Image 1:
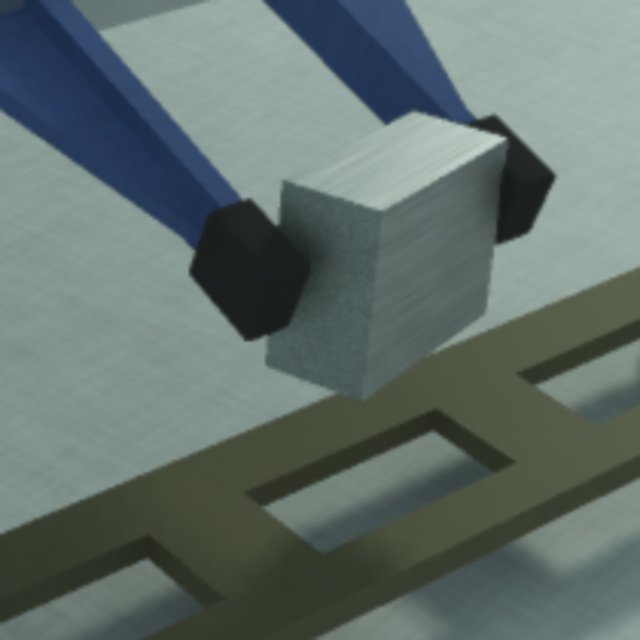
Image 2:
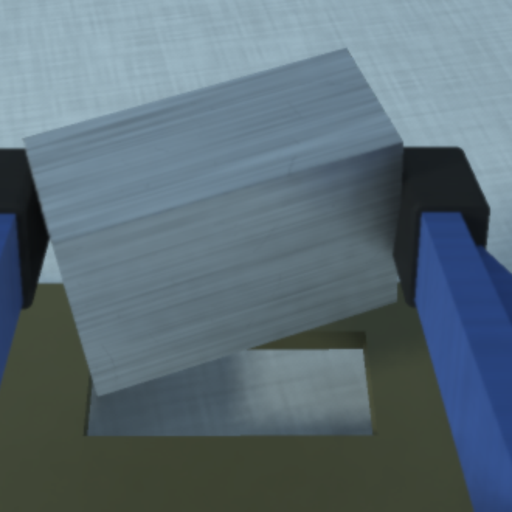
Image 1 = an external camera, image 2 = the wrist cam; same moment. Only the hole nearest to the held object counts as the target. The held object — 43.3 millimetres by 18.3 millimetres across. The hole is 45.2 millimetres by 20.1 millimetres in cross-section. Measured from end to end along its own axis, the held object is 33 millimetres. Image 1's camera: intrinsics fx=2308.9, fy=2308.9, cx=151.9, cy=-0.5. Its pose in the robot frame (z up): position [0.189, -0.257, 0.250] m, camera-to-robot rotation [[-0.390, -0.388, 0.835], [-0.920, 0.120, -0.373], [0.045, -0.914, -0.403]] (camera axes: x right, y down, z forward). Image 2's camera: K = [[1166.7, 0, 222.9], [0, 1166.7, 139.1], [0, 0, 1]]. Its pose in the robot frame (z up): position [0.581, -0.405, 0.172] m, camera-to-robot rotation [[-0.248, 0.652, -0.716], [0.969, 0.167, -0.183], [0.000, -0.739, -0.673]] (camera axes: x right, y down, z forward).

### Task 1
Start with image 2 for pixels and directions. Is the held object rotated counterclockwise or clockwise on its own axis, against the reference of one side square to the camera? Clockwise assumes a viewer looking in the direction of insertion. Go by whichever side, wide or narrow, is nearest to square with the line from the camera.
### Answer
Counterclockwise

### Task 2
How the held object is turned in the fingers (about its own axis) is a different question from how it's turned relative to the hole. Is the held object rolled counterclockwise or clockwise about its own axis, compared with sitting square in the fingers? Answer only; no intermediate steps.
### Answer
Counterclockwise

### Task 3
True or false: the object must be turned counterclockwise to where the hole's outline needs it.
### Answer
False

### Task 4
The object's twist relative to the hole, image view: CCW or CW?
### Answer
CCW

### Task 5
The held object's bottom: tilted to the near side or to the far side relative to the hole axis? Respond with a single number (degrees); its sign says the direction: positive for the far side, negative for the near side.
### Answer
4.0

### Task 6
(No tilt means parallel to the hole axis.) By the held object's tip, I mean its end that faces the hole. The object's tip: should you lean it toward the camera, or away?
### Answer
toward

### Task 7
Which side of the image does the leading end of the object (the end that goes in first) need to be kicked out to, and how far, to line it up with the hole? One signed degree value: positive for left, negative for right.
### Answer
4.7°

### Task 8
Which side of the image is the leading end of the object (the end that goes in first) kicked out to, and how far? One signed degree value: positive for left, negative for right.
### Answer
-4.7°

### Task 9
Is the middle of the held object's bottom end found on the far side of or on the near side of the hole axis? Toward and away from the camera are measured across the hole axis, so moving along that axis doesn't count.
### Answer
Near side

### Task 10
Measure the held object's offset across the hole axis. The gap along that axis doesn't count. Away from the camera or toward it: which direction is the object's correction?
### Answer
Away from the camera.

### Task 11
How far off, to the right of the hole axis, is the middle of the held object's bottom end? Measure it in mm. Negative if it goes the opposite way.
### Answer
-0.1
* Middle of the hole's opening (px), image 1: (382, 477)
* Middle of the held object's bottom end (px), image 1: (378, 339)
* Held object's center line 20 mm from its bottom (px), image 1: (390, 230)
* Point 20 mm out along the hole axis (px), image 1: (392, 378)
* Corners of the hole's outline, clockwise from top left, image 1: (243, 492), (436, 408), (516, 462), (322, 553)
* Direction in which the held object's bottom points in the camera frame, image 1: [-0.07, 0.95, 0.31]
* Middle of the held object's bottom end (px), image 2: (230, 298)
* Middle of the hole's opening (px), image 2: (229, 381)
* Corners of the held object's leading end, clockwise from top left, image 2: (68, 294), (347, 209), (396, 302), (97, 397)
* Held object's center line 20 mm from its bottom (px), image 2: (218, 207)
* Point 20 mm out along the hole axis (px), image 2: (230, 300)
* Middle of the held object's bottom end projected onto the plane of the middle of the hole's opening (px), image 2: (229, 402)
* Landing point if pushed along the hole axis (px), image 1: (366, 465)
